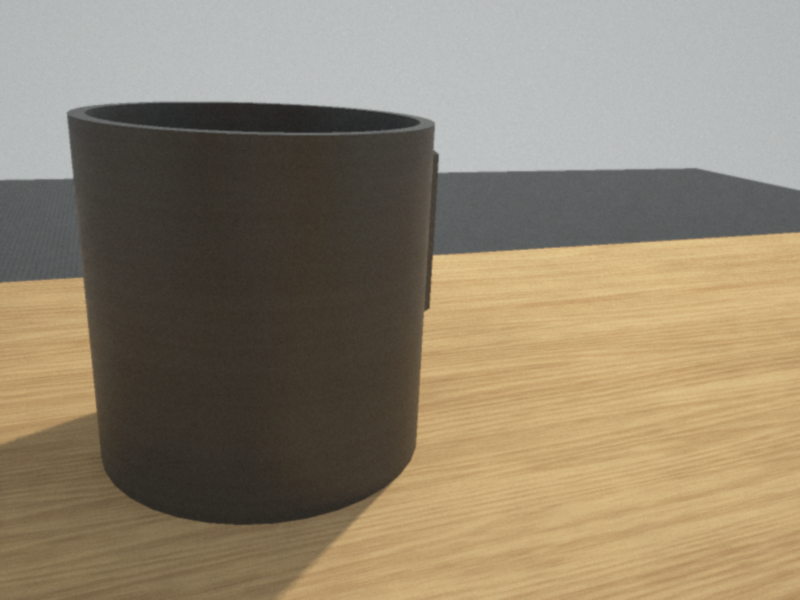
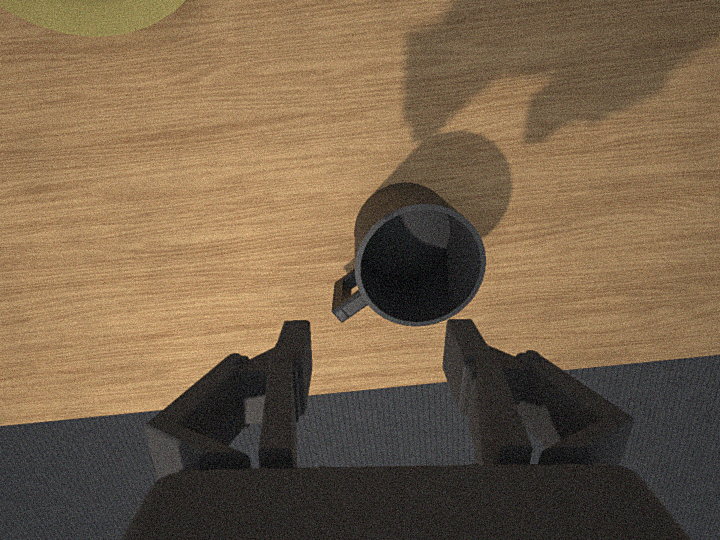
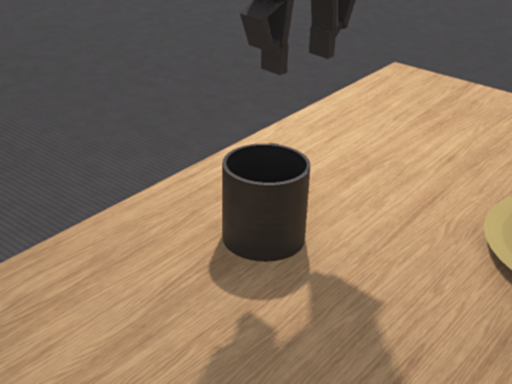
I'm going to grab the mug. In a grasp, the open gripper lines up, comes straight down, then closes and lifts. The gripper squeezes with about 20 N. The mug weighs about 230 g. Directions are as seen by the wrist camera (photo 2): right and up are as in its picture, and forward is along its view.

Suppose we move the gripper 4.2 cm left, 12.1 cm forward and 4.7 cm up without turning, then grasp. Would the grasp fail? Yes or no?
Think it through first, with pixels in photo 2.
Open fingertips: [275, 247] and [349, 247]
Their height above the table: 4.8 cm
Way in: a finger hits the mug at [356, 281].
Answer: Yes

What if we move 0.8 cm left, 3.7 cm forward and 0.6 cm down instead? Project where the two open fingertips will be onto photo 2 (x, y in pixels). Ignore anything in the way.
[306, 341] and [412, 340]

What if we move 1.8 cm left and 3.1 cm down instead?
[266, 421] and [398, 419]

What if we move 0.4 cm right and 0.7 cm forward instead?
[323, 342] and [449, 341]

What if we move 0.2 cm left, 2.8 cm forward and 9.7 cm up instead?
[315, 132] and [427, 132]

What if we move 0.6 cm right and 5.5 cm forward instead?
[336, 326] and [433, 325]

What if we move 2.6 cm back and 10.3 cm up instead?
[301, 57] and [460, 58]

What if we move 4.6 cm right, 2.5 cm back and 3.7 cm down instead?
[437, 470] and [594, 468]

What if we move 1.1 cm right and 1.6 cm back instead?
[335, 355] and [483, 353]
